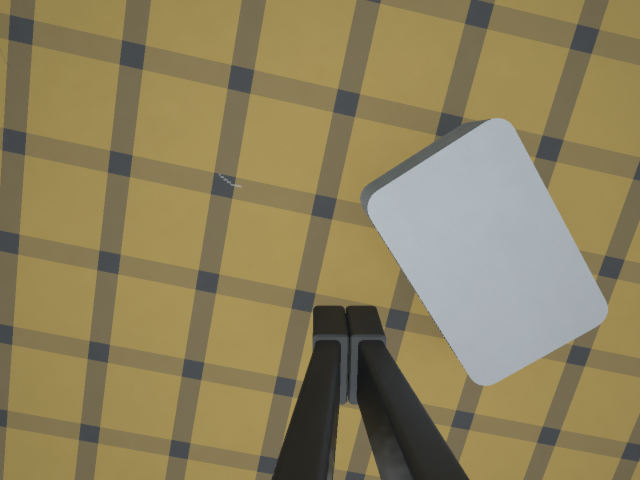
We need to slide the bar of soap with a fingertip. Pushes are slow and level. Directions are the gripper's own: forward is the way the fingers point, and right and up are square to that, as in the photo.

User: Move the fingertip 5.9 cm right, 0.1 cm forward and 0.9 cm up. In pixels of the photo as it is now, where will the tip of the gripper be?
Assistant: (515, 312)

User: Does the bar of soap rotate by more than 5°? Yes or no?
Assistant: Yes
